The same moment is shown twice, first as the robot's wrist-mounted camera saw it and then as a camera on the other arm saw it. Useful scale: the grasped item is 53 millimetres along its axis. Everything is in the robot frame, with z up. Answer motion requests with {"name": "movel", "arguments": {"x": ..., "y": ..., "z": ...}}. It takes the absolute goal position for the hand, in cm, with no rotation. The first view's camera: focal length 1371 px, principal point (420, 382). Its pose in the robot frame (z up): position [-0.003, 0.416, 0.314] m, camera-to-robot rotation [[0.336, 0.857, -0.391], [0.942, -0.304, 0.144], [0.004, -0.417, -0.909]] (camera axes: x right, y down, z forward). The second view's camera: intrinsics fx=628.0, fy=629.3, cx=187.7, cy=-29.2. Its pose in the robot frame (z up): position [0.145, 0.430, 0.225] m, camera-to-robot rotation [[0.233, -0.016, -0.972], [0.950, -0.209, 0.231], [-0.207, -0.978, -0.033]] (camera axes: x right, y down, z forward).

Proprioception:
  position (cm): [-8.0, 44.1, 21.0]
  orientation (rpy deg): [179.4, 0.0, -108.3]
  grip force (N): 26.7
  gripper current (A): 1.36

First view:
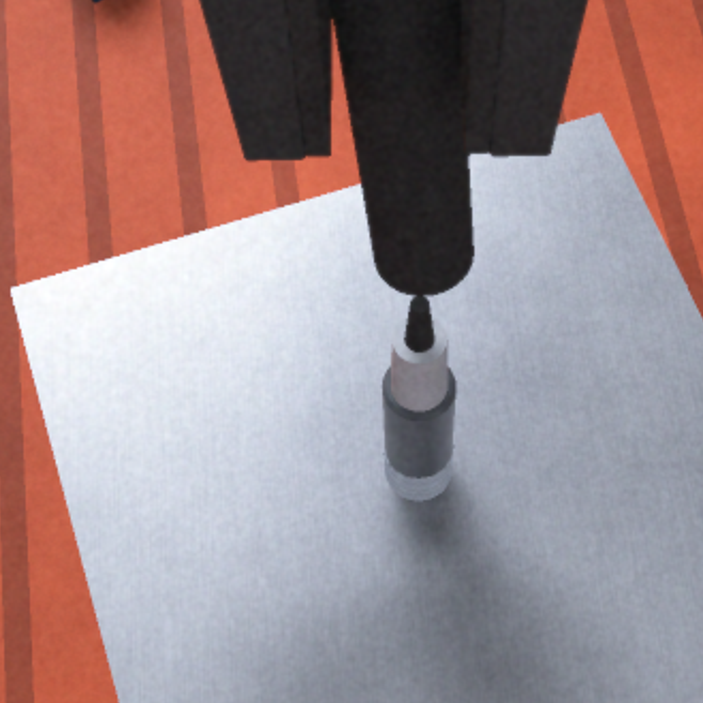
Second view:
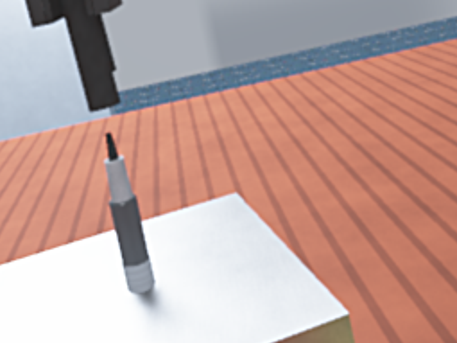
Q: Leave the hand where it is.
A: {"name": "movel", "arguments": {"x": -8.0, "y": 44.1, "z": 21.0}}
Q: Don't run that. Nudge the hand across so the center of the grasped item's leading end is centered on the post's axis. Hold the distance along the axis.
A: {"name": "movel", "arguments": {"x": -7.9, "y": 44.0, "z": 21.0}}
